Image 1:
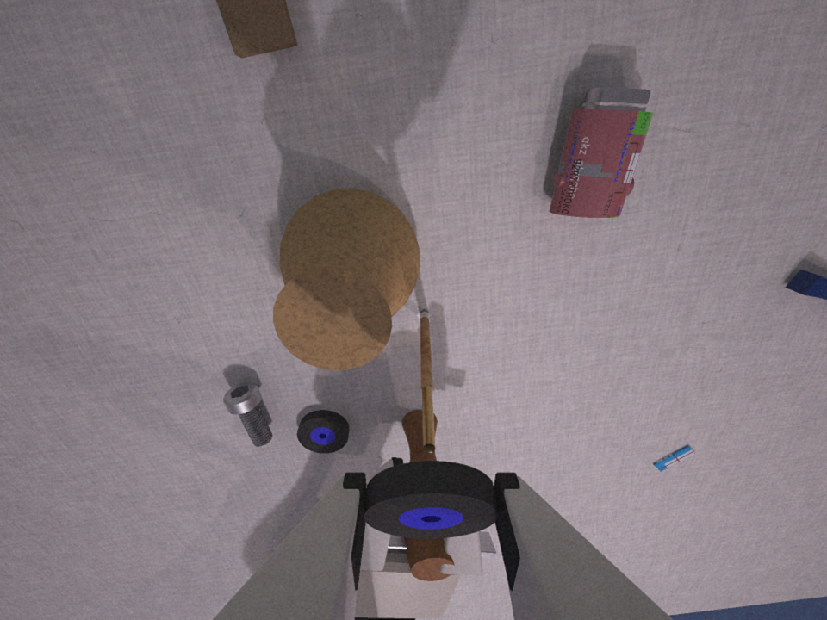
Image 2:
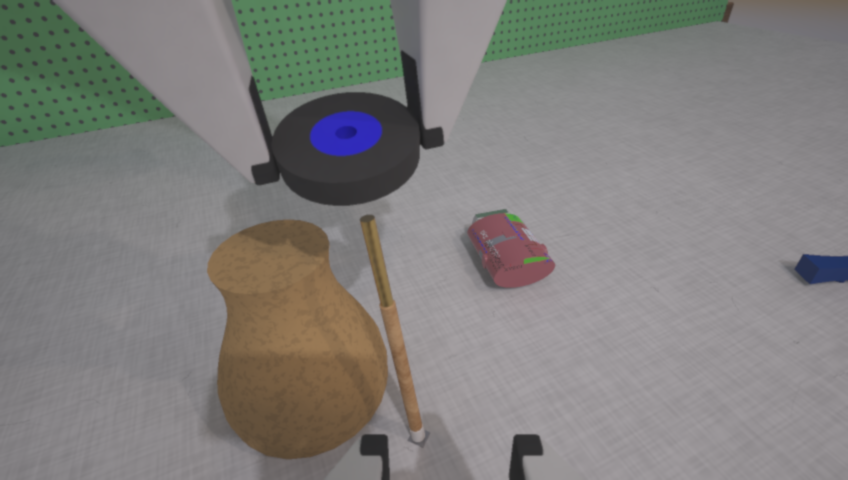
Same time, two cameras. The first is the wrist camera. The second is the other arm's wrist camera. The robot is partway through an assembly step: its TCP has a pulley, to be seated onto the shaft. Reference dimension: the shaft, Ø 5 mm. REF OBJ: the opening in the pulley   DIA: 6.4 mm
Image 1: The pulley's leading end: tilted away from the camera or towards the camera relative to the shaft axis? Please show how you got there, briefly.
Leading end at [429, 487]
10 mm back along its center line: [431, 520]
If it were straight, that would be at [430, 515]
The difference has a component of 6.2 px away from the camera
At about 2.07 px/mm, that's 6.2 / 2.07 = 3.0 mm
Its back end leans asin(3.0 / 10) = 17° that way, so its leading end points towards the camera
So: towards

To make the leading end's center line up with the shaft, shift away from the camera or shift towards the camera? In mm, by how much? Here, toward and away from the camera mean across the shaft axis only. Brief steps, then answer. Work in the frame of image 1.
Image 1: leading end at [429, 487], shaft at [429, 448]
Image 2: leading end at [350, 157], shaft at [367, 218]
Let g be the gap along the axis, d the offset away from image 1's camera, and s the offset to the right in image 1
s ≈ -0.2 mm
In image 1 it looks 12.4 mm out along the axis: 0.73 g + 0.69 d = 12.4
In image 2 it looks 19.2 mm out along the axis: 0.87 g - 0.5 d + 0.05 s = 19.2
Solving: g = 20.2 mm, d = -3.4 mm
So: away, 3.4 mm
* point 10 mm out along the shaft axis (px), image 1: [429, 469]
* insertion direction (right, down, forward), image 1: [0.02, -0.42, 0.91]
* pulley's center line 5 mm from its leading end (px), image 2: [348, 144]
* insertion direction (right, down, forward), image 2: [0.13, 0.83, 0.54]
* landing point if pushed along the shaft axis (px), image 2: [364, 213]
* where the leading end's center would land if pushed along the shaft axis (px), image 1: [428, 442]

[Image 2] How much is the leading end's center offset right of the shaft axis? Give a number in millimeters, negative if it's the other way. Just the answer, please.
-0.6

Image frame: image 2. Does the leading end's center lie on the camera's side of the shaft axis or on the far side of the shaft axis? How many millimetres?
far side, 3.3 mm

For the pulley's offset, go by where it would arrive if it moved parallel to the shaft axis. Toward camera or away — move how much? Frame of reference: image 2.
3.3 mm toward the camera.
